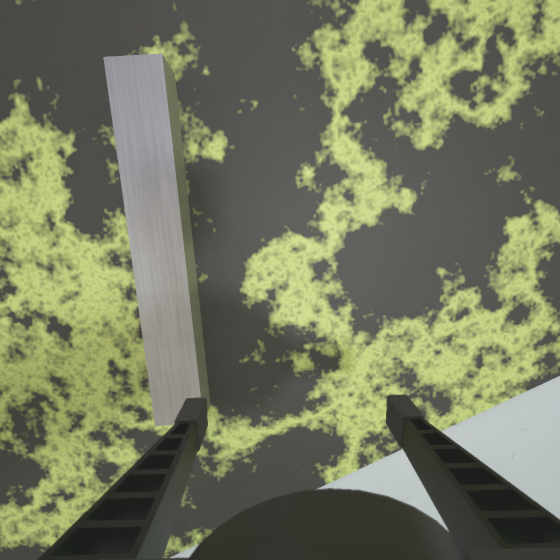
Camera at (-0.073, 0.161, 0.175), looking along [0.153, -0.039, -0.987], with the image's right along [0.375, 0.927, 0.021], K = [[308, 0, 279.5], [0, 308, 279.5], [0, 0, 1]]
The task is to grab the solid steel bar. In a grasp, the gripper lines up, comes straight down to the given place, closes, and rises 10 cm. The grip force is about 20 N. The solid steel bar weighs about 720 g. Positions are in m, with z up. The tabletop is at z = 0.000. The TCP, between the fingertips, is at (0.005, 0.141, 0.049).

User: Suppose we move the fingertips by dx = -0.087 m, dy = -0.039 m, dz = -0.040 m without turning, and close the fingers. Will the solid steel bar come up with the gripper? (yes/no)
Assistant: yes

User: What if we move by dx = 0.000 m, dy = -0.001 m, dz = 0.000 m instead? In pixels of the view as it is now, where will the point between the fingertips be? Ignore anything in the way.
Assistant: (294, 411)

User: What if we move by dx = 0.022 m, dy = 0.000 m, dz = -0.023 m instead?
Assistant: (309, 421)

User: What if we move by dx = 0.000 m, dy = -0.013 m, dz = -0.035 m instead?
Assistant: (271, 382)

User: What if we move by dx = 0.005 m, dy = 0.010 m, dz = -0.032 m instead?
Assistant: (312, 378)
